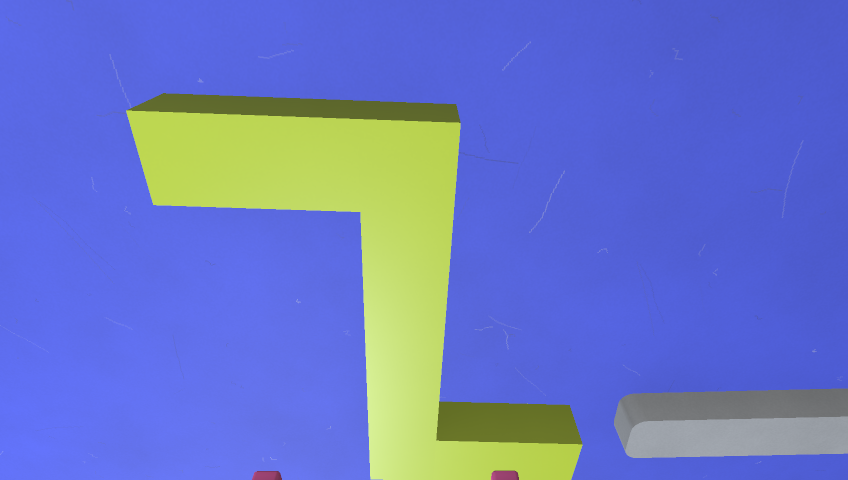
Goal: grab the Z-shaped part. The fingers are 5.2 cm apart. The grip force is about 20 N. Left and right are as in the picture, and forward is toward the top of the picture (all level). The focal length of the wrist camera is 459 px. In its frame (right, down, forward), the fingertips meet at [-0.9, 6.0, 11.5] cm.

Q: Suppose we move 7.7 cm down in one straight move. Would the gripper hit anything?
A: Yes

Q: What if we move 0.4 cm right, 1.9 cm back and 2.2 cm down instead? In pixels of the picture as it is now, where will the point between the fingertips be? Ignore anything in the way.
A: [406, 448]

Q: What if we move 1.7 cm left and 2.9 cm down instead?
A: [336, 389]

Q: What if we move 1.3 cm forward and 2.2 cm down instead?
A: [390, 378]

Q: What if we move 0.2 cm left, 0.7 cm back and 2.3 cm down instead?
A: [388, 421]
